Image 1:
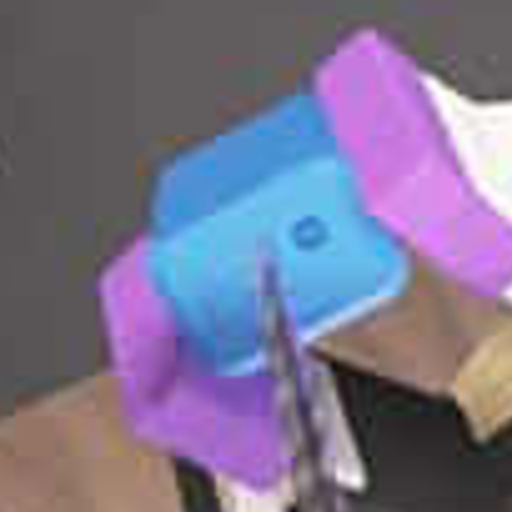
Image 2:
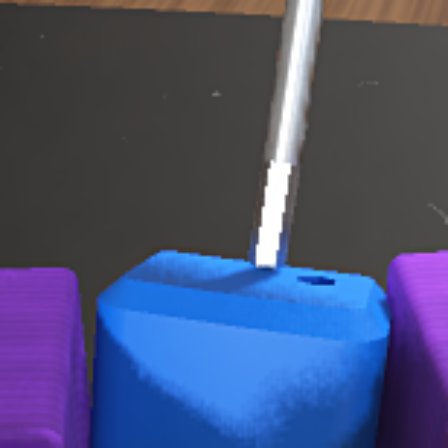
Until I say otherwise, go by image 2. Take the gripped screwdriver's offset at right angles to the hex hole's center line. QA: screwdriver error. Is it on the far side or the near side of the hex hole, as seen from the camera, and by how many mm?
Far side, 2 mm
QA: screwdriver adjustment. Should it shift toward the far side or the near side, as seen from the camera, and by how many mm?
Near side, 2 mm
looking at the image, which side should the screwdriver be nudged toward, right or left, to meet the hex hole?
right
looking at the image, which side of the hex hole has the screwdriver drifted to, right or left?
left
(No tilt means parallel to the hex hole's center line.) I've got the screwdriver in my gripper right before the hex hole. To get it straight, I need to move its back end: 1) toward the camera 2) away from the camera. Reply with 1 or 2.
2
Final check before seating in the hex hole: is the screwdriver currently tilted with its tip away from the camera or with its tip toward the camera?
It is tilted with its tip 3° away from the camera.
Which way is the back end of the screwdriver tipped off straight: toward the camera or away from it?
The back end is tipped toward the camera.
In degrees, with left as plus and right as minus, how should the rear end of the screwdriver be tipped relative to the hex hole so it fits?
+3°
